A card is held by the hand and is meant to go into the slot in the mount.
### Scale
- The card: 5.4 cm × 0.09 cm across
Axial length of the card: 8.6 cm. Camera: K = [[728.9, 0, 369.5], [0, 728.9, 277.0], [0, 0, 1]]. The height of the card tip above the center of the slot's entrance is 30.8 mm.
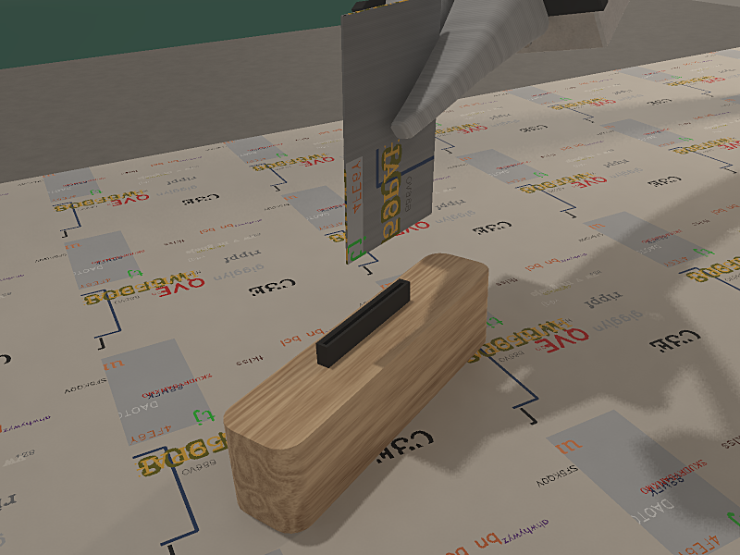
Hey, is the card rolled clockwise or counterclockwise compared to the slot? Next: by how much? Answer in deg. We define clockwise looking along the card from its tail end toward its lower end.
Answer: clockwise, 3 degrees

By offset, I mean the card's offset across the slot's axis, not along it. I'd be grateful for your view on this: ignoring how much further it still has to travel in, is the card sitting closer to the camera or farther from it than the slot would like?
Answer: farther

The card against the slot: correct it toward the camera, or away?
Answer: toward the camera

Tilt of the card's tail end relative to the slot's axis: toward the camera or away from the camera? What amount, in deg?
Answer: toward, 2 degrees

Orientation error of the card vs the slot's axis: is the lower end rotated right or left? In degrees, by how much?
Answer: left, 2 degrees

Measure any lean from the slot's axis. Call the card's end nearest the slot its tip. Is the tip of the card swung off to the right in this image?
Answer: No.
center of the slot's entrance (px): (365, 310)
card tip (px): (391, 237)
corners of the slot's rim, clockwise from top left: (323, 341), (399, 281), (403, 282), (327, 342)
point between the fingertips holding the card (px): (389, 132)
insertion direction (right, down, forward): [0.04, 0.88, 0.48]
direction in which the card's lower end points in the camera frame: [0.00, 0.86, 0.51]
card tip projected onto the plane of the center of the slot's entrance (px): (393, 306)
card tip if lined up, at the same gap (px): (362, 241)
